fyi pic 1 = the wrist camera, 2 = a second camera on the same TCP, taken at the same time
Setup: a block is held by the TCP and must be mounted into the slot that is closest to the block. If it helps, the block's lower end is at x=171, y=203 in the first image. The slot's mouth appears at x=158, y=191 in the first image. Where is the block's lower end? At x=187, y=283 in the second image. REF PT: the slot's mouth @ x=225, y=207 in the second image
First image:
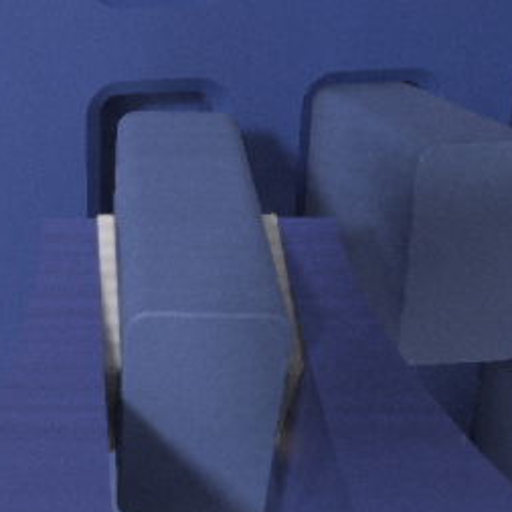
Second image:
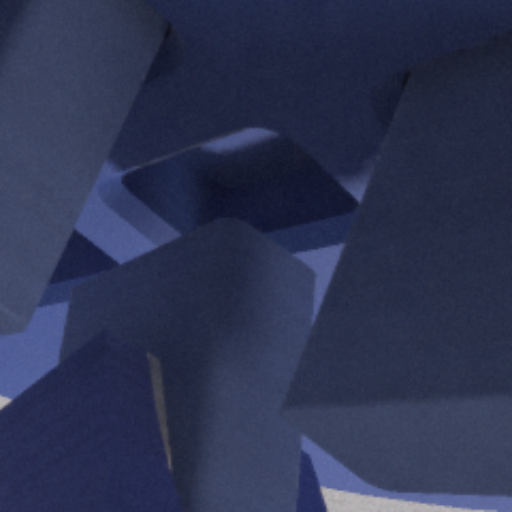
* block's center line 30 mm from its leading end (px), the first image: x=190, y=358
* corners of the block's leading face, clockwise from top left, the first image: x=117, y=110, x=239, y=111, x=220, y=288, x=111, y=285
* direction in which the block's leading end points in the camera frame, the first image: [0.07, -0.54, 0.84]
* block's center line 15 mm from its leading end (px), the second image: x=169, y=412
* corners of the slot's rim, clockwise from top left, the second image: x=105, y=192, x=268, y=136, x=363, y=225, x=192, y=263
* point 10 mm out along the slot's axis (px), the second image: x=191, y=287
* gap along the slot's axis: 9.2 mm
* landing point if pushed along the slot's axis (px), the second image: x=218, y=210
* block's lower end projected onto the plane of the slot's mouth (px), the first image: x=157, y=182

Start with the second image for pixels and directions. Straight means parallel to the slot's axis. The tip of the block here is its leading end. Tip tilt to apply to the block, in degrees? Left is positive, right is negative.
-13°

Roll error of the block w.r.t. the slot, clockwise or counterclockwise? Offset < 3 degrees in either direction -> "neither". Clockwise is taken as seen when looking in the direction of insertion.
neither

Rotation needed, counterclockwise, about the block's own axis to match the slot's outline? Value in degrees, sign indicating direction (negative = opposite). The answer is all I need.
1

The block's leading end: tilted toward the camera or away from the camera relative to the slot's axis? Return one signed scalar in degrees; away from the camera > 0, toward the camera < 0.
6

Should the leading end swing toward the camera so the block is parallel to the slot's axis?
yes

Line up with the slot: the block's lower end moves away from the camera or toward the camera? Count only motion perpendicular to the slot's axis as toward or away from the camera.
toward

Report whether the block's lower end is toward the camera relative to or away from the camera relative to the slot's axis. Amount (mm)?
away, 1.0 mm

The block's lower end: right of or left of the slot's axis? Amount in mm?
left, 0.6 mm
